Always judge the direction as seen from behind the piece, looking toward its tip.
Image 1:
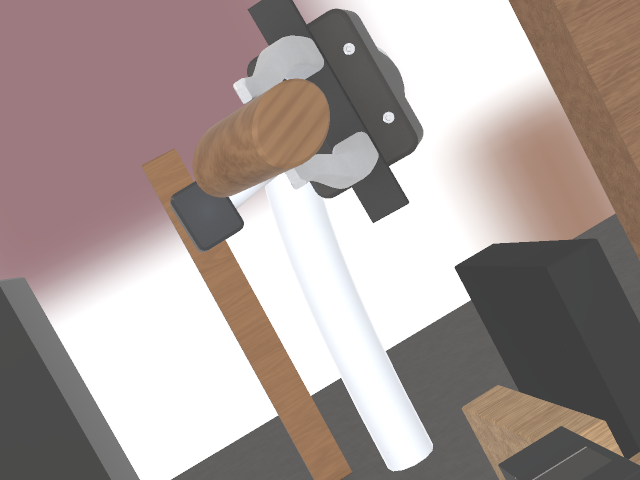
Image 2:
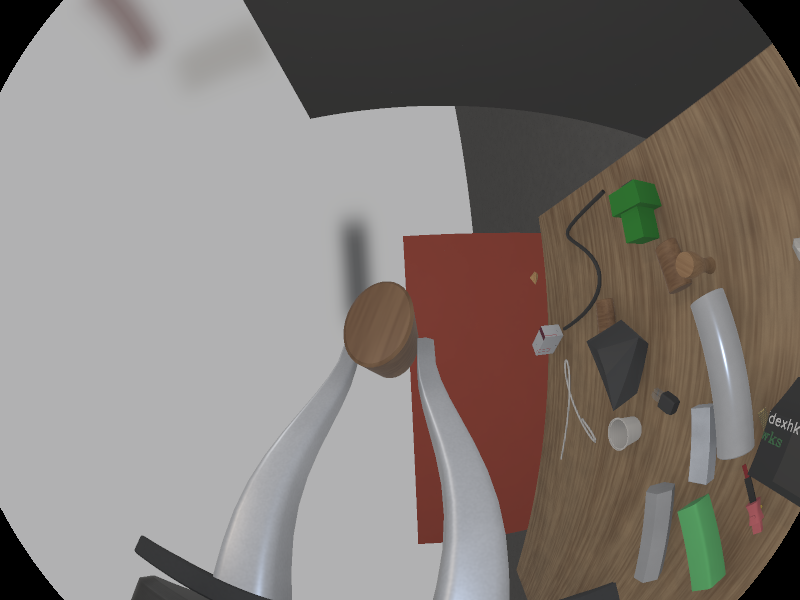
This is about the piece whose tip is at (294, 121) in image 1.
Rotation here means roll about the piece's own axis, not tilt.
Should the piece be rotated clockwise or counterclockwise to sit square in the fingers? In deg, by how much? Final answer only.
19 degrees counterclockwise

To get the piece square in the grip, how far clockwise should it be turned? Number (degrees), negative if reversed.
-19
